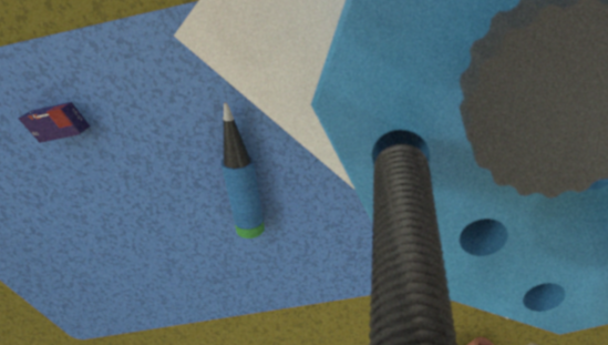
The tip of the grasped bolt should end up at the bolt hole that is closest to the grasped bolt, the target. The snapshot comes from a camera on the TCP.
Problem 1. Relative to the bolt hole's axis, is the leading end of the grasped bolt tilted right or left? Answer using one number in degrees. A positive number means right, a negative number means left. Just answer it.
-2

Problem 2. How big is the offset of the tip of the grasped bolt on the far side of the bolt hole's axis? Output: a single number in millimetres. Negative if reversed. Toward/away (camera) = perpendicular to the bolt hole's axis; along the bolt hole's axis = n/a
0

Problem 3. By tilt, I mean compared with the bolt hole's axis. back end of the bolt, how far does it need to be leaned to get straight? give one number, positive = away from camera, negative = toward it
-2°

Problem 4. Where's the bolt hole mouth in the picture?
x=400, y=156

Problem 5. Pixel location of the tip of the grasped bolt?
x=401, y=168

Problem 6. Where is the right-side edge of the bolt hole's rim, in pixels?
x=429, y=157

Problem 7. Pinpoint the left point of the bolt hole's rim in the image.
x=371, y=156

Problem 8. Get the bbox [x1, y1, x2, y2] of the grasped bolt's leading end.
[376, 145, 427, 188]

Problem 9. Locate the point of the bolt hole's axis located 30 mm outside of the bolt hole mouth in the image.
x=400, y=204

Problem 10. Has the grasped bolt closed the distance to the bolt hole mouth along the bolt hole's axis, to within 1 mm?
No

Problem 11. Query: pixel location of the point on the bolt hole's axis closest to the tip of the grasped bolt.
x=400, y=168

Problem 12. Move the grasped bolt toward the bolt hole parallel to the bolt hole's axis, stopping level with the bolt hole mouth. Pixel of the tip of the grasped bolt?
x=401, y=156
